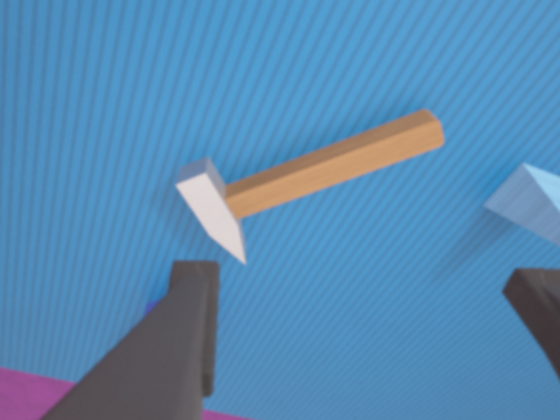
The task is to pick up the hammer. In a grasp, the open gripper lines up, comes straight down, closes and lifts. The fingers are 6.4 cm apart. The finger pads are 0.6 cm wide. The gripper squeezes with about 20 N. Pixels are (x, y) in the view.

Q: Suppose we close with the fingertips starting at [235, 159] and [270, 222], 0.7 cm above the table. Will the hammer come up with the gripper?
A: Yes.
